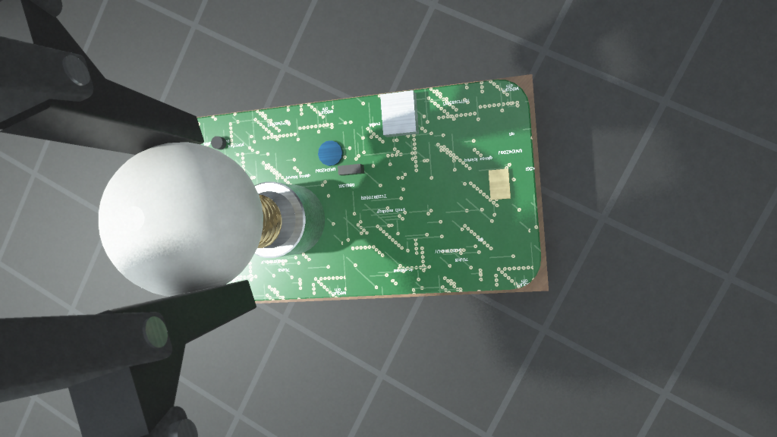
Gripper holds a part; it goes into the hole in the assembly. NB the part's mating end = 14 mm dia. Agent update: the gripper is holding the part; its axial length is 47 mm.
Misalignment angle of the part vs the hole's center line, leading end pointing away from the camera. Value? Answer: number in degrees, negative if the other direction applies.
0
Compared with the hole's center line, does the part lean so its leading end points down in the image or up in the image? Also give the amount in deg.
Down, 1°
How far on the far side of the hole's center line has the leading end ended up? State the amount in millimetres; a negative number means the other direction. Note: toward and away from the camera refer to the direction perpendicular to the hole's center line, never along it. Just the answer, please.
1
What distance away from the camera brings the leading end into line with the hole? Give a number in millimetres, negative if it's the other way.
-1
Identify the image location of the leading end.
x=257, y=221
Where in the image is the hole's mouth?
x=268, y=219
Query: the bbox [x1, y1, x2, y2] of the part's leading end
[233, 194, 282, 247]
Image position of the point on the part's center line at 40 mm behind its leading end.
x=159, y=219
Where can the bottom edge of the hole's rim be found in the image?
x=269, y=248
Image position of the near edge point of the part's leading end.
x=282, y=221
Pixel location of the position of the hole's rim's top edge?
x=268, y=191
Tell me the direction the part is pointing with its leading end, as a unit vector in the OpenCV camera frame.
[0.24, 0.02, 0.97]
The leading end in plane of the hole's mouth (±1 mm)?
No
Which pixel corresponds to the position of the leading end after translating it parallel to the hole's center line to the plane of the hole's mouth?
x=263, y=221
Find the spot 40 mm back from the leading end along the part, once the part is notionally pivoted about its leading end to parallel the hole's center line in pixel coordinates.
x=160, y=222
